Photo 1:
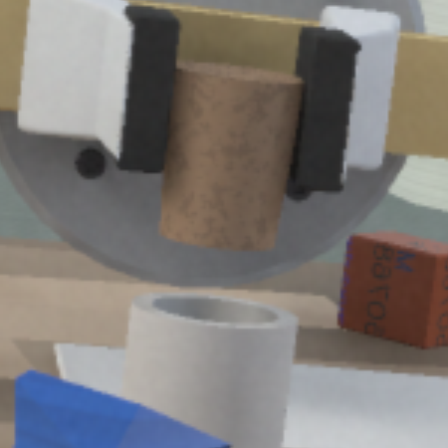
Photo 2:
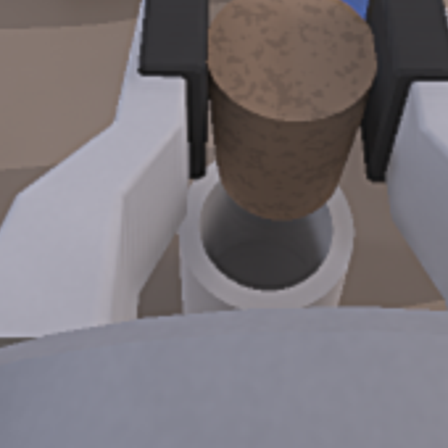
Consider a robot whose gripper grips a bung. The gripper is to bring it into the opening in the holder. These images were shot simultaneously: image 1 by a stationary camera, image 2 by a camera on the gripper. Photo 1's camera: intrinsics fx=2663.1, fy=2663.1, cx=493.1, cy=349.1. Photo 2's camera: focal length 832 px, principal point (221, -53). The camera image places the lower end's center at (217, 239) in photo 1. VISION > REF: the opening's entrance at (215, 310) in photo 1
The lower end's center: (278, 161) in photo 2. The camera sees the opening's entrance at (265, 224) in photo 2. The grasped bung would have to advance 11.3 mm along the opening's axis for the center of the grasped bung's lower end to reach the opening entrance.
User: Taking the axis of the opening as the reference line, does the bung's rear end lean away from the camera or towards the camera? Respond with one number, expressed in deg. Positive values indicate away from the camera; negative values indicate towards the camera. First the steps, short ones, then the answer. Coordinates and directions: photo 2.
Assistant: Lower end at (278, 161)
20 mm back along its center line: (288, 74)
If it were straight, that would be at (288, 74)
The difference has a component of 0.0 px towards the camera
At about 6.75 px/mm, that's 0.0 / 6.75 = 0.0 mm
Its rear end leans asin(0.0 / 20) = 0° that way
So: 0
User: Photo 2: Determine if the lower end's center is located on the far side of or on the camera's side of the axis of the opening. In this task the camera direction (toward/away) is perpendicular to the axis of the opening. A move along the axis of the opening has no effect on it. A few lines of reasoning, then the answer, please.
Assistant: Photo 2: lower end at (278, 161), opening at (265, 224)
Photo 1: lower end at (217, 239), opening at (215, 310)
Let g be the gap along the axis, d the offset away from photo 2's camera, and s the offset to the right in photo 2
s ≈ 0.9 mm
In photo 2 it looks 8.3 mm out along the axis: 0.45 g + 0.89 d - 0.01 s = 8.3
In photo 1 it looks 10.5 mm out along the axis: 0.98 g - 0.18 d = 10.5
Solving: g = 11.4 mm, d = 3.6 mm
So: Far side
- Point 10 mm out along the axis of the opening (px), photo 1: (222, 245)
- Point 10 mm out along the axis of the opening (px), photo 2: (269, 189)
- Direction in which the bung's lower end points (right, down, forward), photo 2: [-0.01, 0.71, 0.71]
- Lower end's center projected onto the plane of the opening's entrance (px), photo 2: (274, 202)
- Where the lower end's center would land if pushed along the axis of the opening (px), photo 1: (208, 313)
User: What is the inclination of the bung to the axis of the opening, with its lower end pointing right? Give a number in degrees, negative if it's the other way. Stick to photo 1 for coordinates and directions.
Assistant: 0
